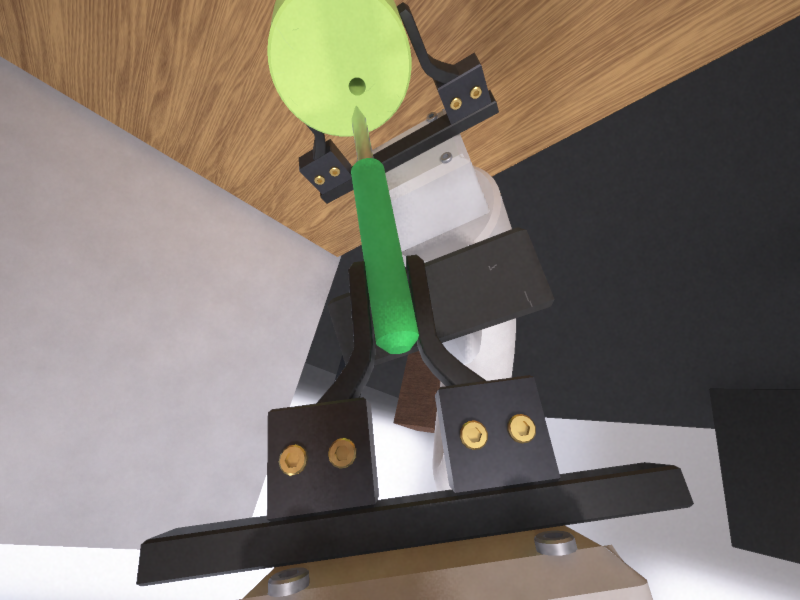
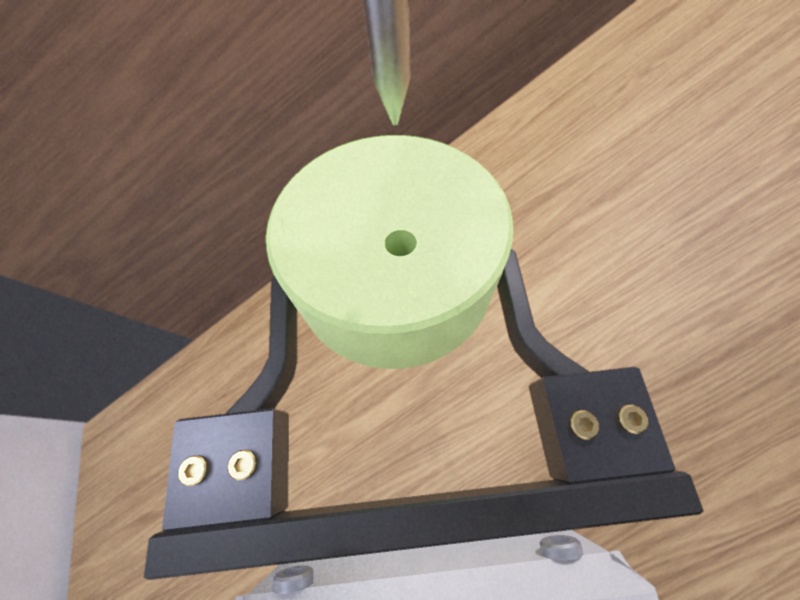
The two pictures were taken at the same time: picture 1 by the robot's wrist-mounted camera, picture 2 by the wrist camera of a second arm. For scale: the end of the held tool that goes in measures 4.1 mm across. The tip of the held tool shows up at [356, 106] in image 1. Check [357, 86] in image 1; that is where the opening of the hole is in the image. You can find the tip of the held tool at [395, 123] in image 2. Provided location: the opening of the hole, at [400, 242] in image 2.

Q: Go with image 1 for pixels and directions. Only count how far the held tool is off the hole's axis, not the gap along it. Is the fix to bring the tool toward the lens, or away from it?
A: Away from the lens, 3.8 mm.

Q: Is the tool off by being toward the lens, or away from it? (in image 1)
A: Toward the lens, 3.8 mm.

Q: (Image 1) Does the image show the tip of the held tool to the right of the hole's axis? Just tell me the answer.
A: No

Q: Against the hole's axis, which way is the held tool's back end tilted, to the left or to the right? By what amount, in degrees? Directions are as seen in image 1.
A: 2° right

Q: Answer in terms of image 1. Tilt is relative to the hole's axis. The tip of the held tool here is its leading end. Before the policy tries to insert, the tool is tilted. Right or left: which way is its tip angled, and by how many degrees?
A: Left, 2 degrees

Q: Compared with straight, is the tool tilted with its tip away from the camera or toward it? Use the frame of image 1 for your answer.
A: It's tilted with its tip toward the camera.

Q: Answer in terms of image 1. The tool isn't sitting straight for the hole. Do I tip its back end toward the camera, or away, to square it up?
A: Toward
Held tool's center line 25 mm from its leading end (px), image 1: [367, 169]
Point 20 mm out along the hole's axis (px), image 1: [361, 120]
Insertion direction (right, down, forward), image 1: [-0.13, -0.82, 0.55]
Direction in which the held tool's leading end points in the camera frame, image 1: [-0.17, -0.87, 0.46]
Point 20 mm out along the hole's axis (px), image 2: [392, 140]
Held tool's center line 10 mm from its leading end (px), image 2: [388, 38]
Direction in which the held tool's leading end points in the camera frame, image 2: [0.05, 0.35, 0.93]
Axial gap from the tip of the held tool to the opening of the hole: 19.3 mm
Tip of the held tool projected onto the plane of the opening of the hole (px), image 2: [401, 224]
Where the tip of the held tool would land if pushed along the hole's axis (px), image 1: [352, 74]
